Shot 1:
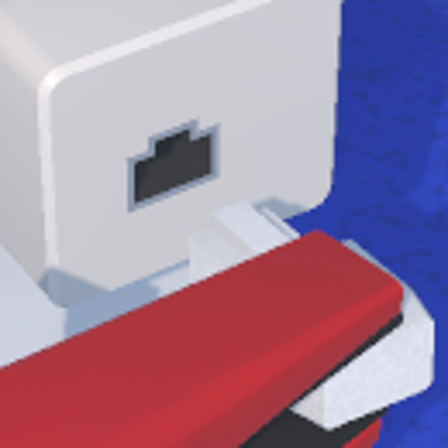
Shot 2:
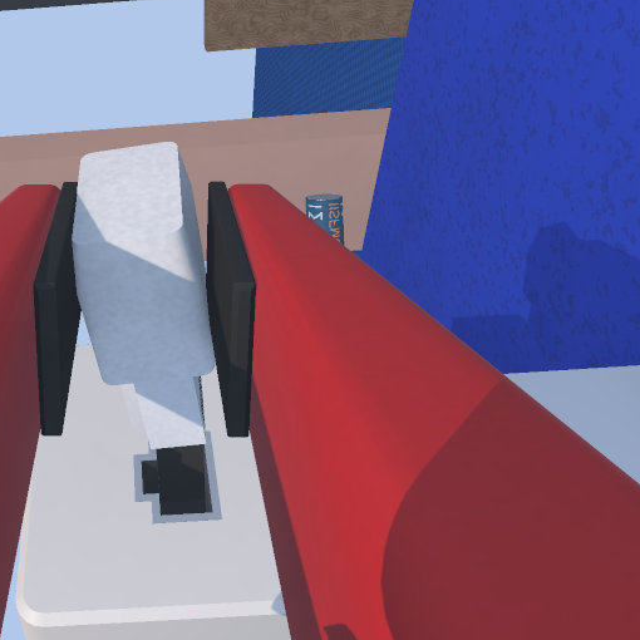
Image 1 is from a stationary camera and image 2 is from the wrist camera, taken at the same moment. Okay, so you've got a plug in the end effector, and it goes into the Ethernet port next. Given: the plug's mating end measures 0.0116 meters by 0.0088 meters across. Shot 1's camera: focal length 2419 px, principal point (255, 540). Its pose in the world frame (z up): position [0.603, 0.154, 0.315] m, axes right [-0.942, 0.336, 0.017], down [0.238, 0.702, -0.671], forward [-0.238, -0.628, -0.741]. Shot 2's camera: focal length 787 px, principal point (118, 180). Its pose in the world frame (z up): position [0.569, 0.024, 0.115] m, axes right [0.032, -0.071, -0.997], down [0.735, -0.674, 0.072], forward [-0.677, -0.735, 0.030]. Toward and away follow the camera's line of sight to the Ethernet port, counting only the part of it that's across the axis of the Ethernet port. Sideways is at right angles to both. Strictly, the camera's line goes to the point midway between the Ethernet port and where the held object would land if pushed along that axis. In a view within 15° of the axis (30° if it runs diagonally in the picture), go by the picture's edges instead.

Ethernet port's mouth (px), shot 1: (173, 168)
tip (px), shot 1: (226, 241)
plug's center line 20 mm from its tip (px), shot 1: (314, 317)
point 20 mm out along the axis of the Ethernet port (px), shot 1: (256, 253)
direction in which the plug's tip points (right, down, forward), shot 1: [-0.54, -0.55, 0.64]
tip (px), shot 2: (176, 408)
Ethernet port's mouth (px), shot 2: (182, 474)
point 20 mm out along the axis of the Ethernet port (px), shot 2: (177, 375)
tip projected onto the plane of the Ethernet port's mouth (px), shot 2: (181, 489)
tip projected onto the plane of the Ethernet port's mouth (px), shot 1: (158, 171)

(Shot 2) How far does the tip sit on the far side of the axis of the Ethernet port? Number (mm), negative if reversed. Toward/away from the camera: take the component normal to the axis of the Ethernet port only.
-2.2

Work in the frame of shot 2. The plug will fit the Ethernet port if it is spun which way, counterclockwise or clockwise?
counterclockwise

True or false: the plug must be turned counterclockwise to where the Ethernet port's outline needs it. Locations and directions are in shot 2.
True

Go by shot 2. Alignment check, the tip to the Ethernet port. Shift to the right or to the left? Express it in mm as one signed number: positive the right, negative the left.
0.3

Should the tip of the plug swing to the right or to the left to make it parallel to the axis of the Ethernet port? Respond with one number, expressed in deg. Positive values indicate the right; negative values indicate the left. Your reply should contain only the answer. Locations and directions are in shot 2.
-6

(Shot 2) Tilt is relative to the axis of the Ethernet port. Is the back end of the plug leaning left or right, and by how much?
Left, 6°
